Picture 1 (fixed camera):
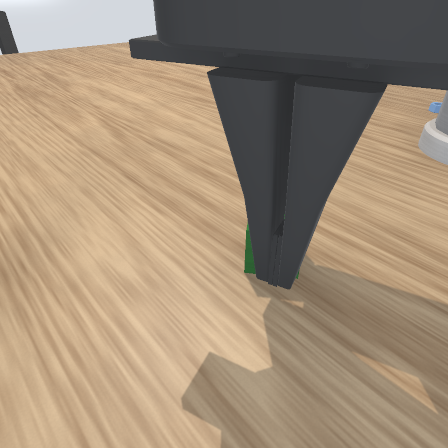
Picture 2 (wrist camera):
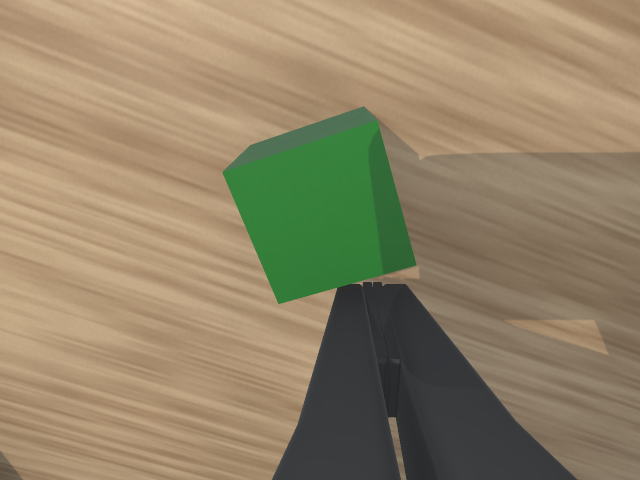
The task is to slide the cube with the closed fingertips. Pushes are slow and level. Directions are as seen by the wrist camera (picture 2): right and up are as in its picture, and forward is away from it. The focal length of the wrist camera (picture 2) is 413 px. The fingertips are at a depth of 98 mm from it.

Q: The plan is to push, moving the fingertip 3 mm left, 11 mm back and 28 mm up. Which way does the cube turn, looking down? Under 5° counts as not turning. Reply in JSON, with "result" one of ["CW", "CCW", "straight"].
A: {"result": "CCW"}

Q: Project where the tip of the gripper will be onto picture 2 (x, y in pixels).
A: (365, 181)

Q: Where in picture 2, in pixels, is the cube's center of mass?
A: (324, 198)
